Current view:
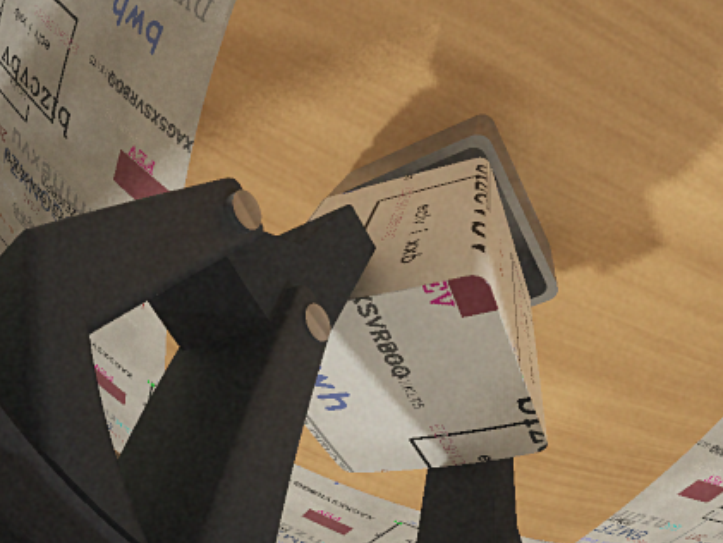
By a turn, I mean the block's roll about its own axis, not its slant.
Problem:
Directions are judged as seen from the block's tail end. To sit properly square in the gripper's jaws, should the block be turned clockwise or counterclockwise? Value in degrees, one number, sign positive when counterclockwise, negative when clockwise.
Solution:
+9
